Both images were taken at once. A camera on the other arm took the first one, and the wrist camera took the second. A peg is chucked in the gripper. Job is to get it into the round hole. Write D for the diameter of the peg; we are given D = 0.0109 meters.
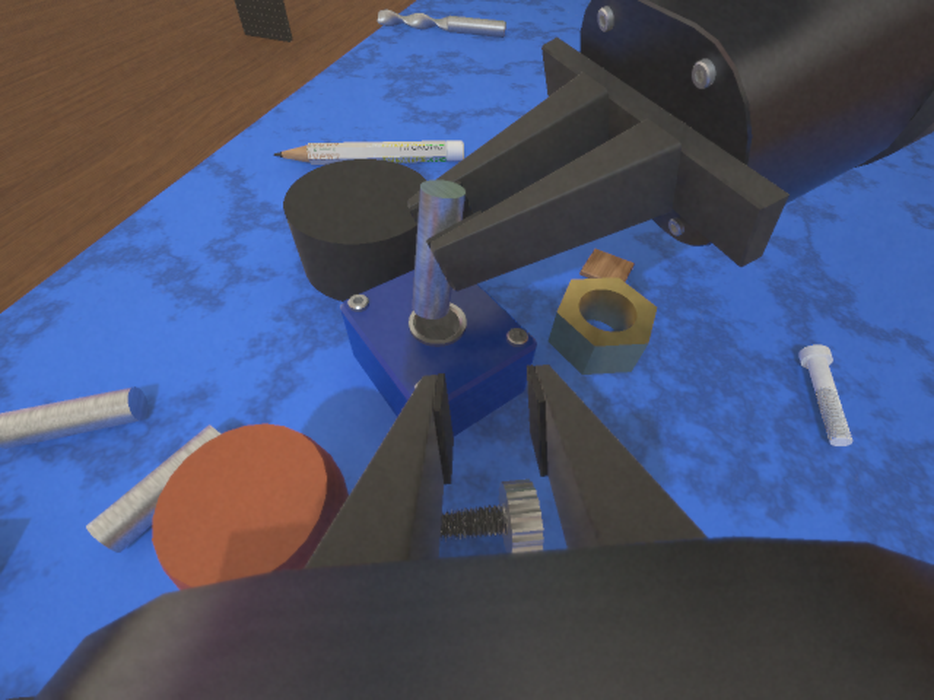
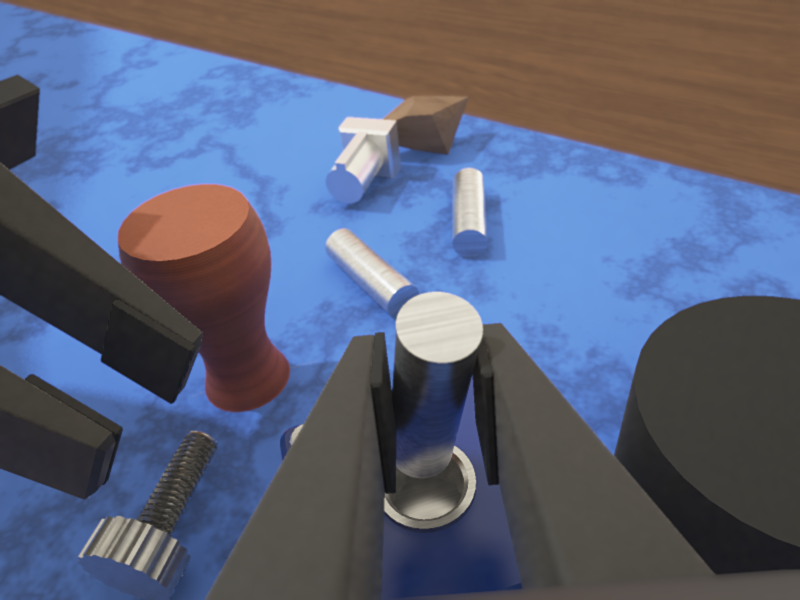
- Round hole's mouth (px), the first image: (437, 321)
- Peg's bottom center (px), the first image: (430, 307)
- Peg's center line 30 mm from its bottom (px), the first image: (440, 210)
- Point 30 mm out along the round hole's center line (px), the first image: (435, 242)
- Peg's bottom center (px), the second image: (420, 447)
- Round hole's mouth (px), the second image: (425, 480)
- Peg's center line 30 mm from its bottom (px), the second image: (435, 349)
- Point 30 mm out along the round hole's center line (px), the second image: (410, 368)
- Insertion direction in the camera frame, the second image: [0.09, 0.73, 0.68]
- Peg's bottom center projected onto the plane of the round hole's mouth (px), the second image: (423, 470)
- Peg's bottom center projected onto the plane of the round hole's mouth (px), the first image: (431, 323)
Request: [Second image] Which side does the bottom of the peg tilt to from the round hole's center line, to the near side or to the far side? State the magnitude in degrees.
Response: Far side, 10°
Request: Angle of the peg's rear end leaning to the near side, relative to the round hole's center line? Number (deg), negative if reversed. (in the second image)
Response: +10
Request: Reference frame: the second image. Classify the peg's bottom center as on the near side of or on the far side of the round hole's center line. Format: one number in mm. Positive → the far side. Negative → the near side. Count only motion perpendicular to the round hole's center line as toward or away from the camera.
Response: +2
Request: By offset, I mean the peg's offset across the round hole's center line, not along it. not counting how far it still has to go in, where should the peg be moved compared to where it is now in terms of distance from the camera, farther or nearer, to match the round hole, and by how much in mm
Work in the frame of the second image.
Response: nearer, 2 mm
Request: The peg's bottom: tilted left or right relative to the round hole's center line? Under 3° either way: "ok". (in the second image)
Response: Left
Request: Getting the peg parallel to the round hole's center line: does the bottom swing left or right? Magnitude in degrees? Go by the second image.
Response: Right, 7°
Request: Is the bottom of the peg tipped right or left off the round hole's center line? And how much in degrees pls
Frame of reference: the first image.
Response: Left, 6°
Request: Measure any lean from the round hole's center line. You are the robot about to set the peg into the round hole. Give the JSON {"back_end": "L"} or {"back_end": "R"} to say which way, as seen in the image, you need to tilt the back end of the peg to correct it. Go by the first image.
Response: {"back_end": "L"}
